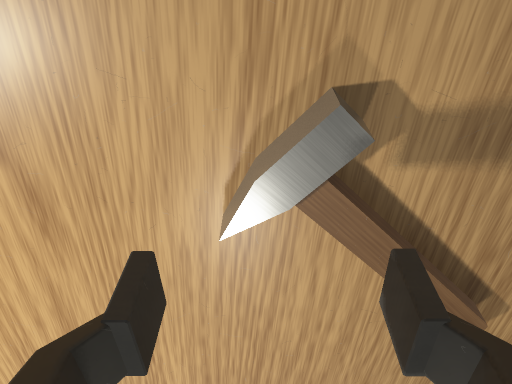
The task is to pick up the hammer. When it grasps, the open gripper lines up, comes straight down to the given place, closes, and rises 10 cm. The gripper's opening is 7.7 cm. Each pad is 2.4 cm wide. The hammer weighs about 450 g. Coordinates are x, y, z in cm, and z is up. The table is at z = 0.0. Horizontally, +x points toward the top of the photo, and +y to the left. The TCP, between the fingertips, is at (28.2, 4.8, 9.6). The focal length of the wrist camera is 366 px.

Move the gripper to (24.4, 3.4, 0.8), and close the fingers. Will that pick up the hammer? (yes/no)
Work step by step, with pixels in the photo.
Open fingertips: (227, 213) and (355, 212)
Their height above the table: 0.8 cm
Way in: a finger hits the hammer at (218, 240).
Answer: no
